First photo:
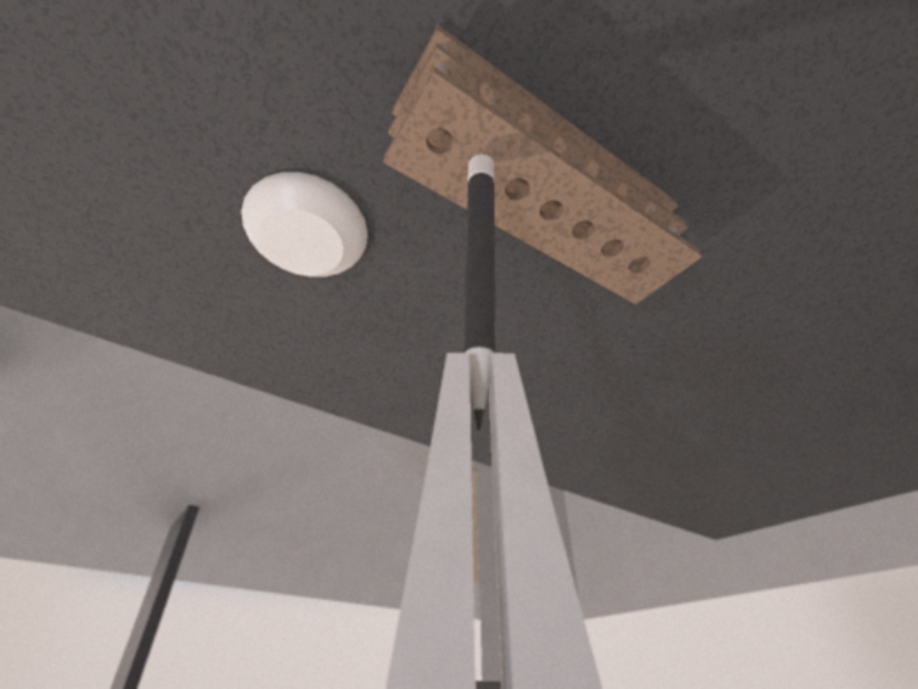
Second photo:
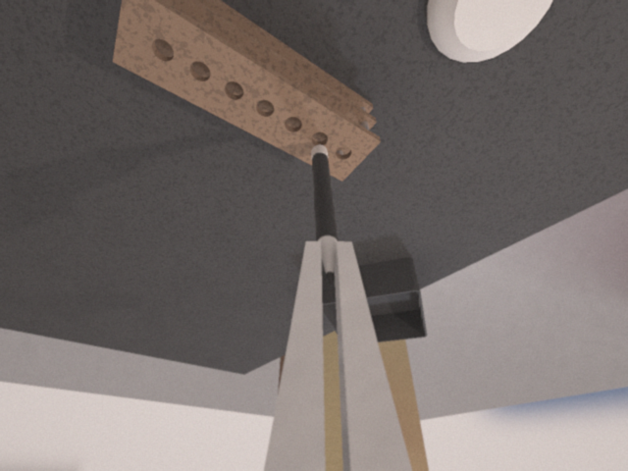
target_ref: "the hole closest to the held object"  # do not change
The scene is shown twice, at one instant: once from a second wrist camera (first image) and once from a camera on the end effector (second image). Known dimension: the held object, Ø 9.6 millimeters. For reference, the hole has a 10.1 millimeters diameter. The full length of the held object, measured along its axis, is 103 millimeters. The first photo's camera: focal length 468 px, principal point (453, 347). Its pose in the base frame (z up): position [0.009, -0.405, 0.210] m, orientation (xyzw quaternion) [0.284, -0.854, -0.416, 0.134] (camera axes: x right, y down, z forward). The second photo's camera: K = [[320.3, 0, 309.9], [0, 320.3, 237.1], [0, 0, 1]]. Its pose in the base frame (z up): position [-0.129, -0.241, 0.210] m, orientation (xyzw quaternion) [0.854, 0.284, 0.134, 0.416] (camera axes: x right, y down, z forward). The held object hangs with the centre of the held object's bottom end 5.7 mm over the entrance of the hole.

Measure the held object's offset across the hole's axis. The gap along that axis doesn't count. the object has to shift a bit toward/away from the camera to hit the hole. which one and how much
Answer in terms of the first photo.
away, 4.5 mm
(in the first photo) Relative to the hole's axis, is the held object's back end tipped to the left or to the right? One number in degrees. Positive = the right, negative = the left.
-2
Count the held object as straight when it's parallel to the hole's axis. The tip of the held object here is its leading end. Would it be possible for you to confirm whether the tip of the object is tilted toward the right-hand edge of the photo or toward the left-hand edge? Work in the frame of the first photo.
It is tilted toward the right-hand edge.
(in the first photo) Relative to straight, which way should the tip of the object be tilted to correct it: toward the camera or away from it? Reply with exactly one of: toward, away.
away
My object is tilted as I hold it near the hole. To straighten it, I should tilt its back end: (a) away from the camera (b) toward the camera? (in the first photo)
b
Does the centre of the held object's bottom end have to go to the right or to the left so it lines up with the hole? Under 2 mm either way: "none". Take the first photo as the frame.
none
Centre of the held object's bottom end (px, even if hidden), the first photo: (481, 163)
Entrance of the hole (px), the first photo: (480, 166)
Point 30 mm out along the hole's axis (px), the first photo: (482, 213)
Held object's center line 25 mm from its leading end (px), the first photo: (480, 213)
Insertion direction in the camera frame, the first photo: [0.01, -0.79, 0.62]
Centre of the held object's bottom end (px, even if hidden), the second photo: (319, 151)
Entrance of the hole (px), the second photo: (319, 139)
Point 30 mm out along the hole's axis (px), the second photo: (320, 172)
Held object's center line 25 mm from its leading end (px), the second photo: (321, 173)
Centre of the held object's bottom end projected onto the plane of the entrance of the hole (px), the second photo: (319, 145)
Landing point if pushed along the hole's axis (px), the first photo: (480, 155)
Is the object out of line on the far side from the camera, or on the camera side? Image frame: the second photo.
On the far side from the camera, 4.5 mm.
